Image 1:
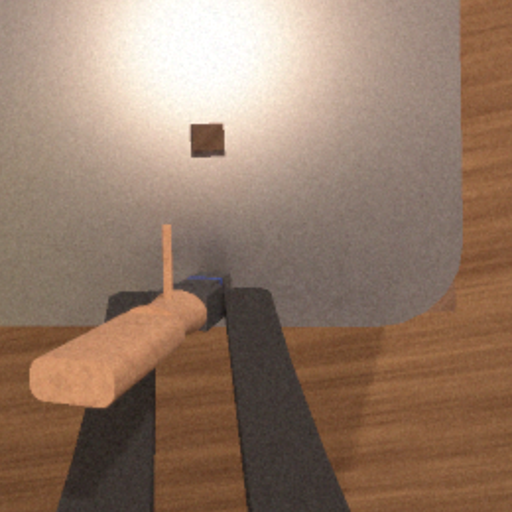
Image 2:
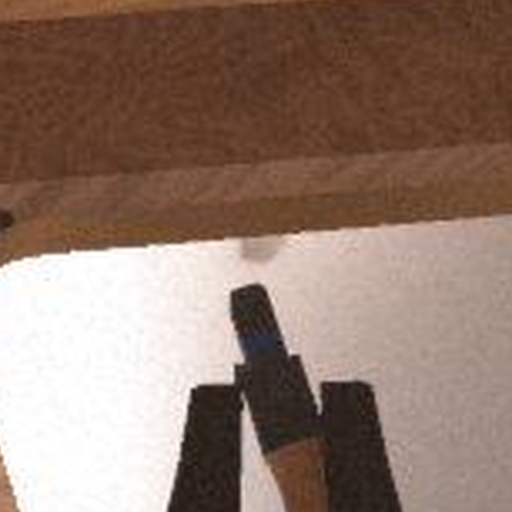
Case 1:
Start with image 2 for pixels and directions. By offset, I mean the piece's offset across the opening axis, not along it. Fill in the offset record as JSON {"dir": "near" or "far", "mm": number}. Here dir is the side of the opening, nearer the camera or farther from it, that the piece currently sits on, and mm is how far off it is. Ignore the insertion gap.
{"dir": "near", "mm": 25.5}
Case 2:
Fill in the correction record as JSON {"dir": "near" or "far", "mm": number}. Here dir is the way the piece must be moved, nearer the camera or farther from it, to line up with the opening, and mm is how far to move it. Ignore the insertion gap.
{"dir": "far", "mm": 25.5}
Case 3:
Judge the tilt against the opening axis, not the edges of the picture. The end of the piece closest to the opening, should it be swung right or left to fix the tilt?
It should be swung right.
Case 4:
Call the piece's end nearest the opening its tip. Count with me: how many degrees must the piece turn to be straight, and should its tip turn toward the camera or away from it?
13 degrees, away from the camera.
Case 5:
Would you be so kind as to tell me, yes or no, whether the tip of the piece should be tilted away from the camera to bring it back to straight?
Yes
